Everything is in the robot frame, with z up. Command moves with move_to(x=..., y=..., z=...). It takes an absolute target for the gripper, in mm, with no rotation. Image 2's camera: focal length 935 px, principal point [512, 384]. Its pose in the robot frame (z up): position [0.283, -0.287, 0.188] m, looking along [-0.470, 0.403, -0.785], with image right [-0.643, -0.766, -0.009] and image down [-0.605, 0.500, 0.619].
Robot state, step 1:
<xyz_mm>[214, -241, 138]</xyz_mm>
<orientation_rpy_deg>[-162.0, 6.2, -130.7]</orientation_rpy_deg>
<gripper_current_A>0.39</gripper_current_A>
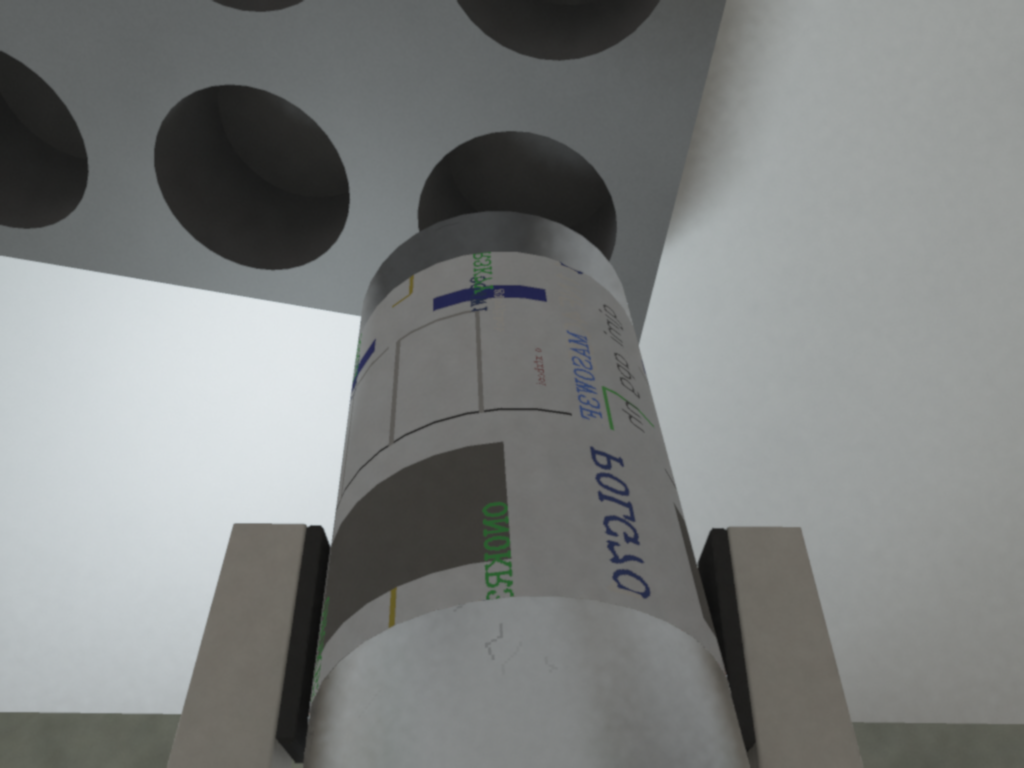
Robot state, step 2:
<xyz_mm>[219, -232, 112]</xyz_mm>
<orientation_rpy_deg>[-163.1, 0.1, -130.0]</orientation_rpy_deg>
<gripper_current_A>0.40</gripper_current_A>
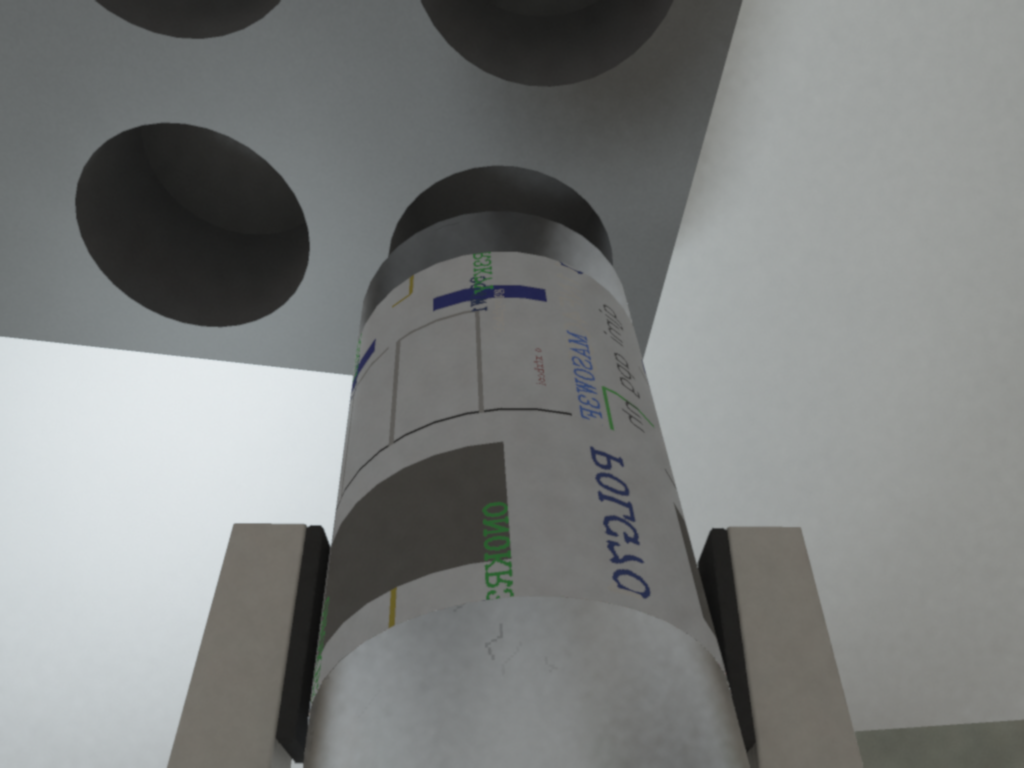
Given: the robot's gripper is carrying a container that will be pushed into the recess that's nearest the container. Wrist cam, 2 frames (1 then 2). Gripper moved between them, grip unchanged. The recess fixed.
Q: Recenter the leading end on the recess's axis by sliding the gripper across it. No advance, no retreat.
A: move_to(x=207, y=-222, z=112)

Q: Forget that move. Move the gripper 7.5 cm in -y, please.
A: move_to(x=219, y=-307, z=112)
